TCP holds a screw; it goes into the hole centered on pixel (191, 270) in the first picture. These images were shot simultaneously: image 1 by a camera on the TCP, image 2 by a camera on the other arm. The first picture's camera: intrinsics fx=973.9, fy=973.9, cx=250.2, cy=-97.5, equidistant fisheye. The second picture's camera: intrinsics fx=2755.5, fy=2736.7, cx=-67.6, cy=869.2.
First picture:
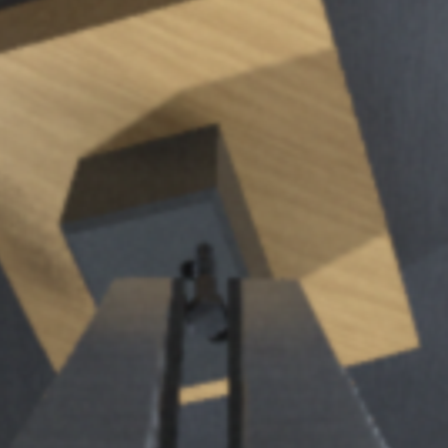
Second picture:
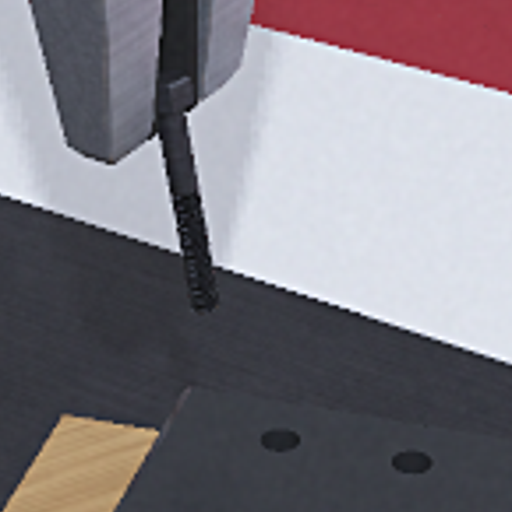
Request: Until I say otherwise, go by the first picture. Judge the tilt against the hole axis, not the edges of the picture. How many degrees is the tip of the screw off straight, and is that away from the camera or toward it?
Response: 14°, away from the camera
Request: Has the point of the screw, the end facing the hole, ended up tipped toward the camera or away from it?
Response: Away from it
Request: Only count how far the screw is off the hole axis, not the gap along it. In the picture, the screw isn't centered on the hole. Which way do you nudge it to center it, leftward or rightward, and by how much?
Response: Leftward, 1.7 mm
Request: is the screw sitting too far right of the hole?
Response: yes
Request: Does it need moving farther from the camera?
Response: Yes.
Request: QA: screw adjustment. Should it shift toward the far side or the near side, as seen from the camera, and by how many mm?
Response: Far side, 10.8 mm
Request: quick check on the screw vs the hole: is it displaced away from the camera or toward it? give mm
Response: toward the camera, 10.8 mm
